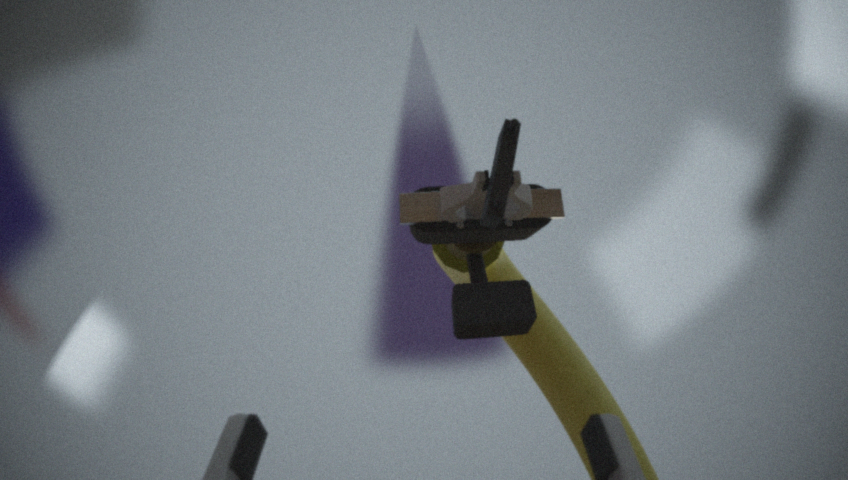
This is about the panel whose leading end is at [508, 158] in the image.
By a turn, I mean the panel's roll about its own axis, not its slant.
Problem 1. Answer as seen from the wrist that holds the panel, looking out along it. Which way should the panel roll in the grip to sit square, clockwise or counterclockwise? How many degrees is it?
Clockwise, 17°
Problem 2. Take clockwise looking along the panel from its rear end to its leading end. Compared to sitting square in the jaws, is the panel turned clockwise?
No
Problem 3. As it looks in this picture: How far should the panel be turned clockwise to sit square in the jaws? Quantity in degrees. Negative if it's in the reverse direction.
-17
